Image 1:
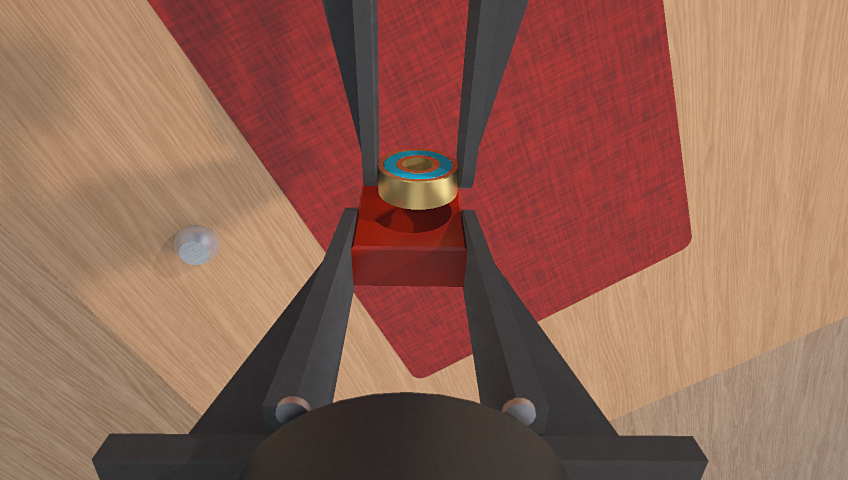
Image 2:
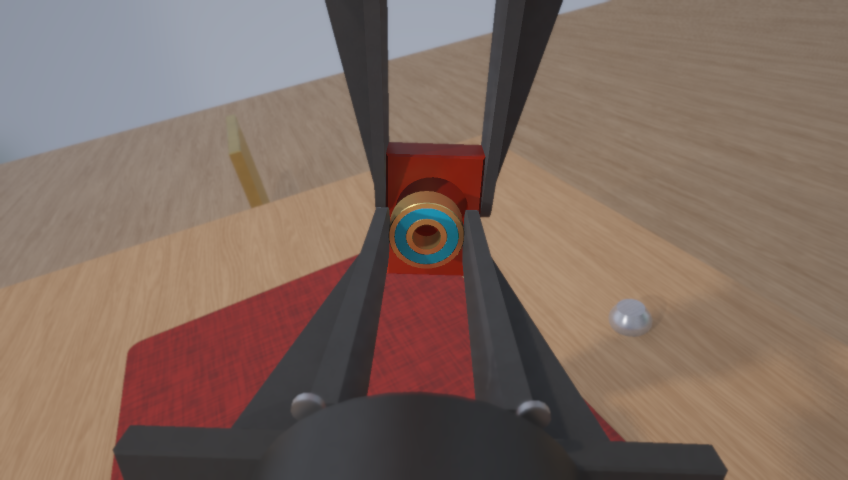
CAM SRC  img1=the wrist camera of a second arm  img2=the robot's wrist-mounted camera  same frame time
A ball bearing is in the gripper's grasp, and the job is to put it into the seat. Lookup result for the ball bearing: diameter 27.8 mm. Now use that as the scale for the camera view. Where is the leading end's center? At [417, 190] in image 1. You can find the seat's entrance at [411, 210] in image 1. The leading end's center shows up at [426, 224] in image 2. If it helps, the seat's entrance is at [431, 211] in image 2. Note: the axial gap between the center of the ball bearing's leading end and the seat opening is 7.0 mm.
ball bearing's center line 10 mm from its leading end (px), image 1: [418, 163]
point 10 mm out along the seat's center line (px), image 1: [412, 185]
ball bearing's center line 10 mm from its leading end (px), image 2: [426, 237]
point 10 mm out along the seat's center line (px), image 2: [432, 222]
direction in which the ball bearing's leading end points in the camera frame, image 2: [0.00, -0.50, 0.87]
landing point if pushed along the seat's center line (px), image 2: [426, 216]
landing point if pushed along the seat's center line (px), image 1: [417, 207]
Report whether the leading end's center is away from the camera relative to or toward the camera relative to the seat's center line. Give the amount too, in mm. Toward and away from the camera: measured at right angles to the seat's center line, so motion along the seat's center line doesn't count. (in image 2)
away, 2.1 mm
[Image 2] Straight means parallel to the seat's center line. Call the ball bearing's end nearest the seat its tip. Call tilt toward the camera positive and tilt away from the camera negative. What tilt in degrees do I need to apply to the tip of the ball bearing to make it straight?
-2°
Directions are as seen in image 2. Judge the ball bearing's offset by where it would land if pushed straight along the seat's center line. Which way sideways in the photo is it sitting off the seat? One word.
left
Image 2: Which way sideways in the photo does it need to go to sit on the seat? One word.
right
